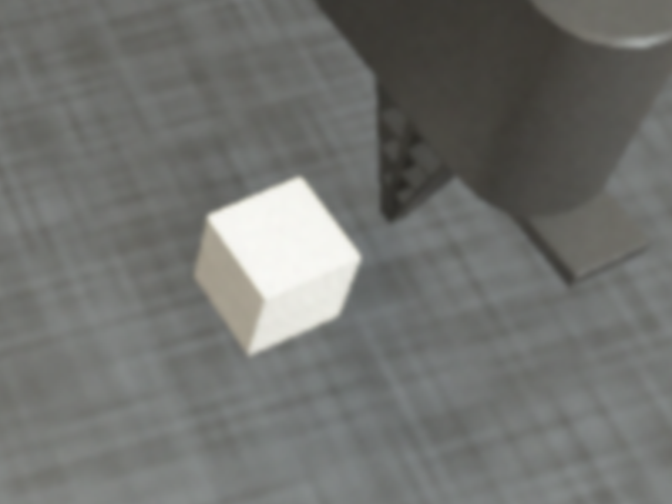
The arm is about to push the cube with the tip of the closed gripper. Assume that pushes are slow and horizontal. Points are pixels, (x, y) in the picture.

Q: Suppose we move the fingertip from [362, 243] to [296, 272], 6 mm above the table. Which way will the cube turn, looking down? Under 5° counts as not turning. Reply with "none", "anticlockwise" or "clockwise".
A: none
